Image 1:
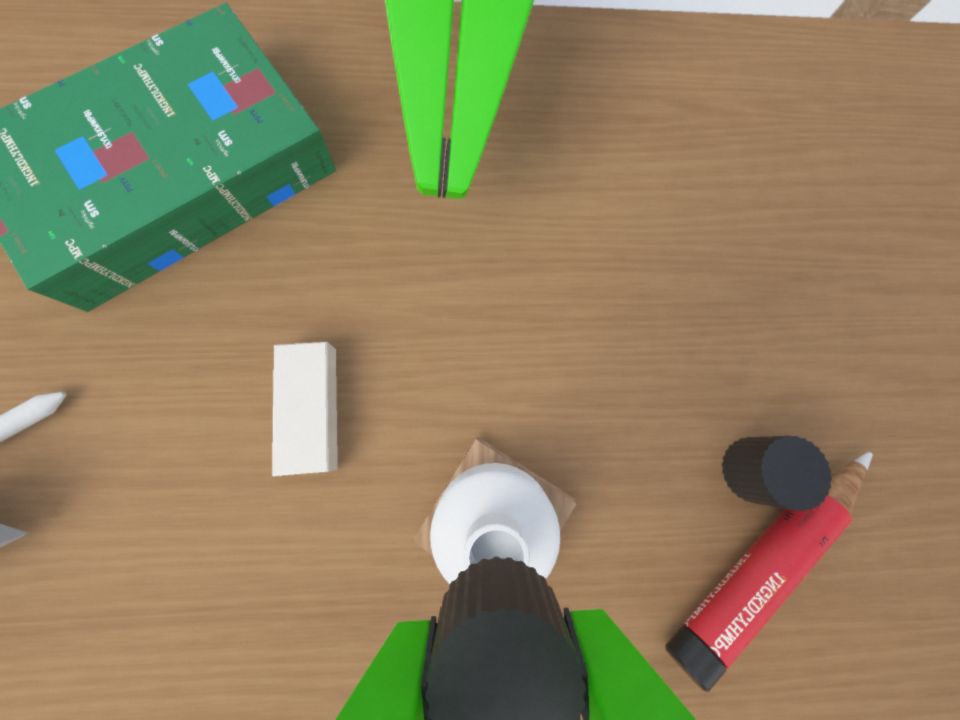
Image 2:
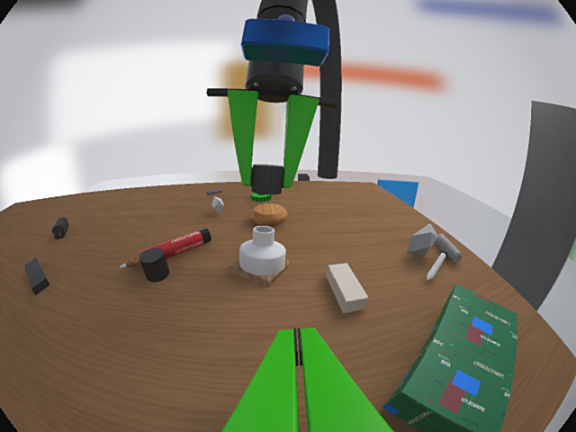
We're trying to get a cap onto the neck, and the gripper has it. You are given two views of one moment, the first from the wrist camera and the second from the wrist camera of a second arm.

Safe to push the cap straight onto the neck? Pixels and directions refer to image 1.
Yes. It's lined up and straight, so guide it straight on.
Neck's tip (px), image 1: (496, 558)
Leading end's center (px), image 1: (499, 619)
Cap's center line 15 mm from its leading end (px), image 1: (503, 660)
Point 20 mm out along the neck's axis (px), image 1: (498, 587)
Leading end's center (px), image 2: (266, 191)
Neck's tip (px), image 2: (263, 229)
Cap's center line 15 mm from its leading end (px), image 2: (267, 175)
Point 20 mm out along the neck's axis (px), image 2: (265, 208)
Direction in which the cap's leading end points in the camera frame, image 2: [-0.08, 0.95, 0.29]
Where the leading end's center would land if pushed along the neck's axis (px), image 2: (264, 229)
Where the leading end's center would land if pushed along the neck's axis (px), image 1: (496, 558)
